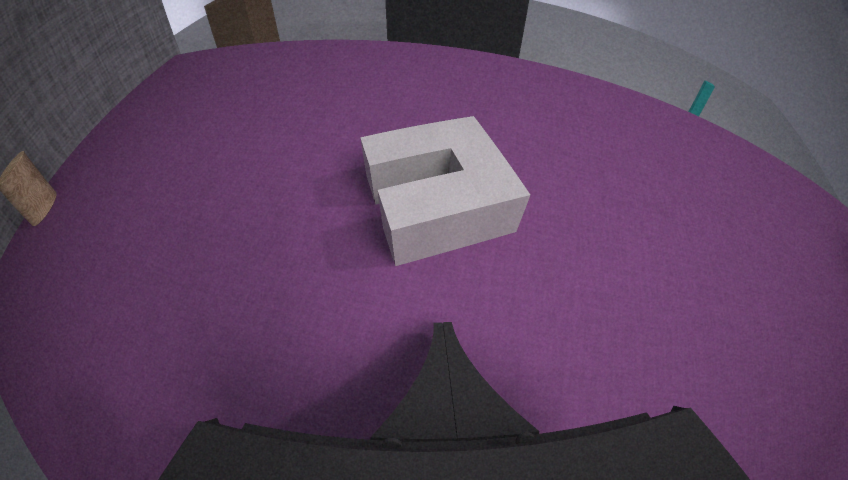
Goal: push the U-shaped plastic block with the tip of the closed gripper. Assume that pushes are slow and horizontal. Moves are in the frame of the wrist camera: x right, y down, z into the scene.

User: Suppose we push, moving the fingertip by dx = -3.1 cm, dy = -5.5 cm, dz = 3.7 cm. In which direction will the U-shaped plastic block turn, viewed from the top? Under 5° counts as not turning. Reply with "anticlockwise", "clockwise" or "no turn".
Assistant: clockwise

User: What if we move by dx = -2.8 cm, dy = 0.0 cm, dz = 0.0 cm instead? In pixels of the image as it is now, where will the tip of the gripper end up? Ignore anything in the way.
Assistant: [382, 332]

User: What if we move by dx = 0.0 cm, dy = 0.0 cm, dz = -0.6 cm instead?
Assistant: [442, 336]
